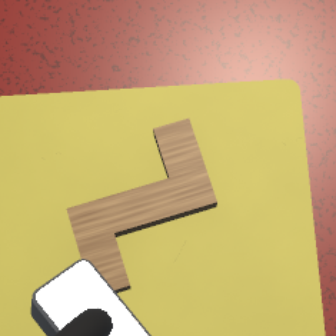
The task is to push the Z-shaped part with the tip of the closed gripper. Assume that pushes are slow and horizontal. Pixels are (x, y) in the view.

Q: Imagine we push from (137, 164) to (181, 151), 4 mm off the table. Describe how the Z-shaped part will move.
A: It slides, and turns clockwise by about 10° (seen from above).
